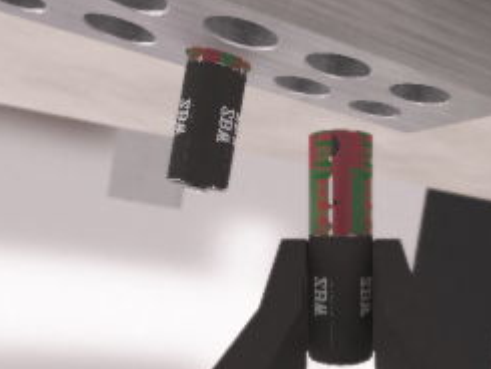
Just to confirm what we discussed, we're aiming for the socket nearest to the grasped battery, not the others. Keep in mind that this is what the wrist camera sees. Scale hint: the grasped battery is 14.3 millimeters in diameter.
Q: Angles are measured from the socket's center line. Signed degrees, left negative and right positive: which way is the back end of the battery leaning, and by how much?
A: +10°

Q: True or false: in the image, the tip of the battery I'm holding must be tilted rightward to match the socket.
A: True

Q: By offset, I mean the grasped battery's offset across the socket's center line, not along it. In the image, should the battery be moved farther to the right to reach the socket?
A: No

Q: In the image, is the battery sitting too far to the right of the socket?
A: Yes

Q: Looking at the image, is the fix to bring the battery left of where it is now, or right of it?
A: The fix is to bring it left.
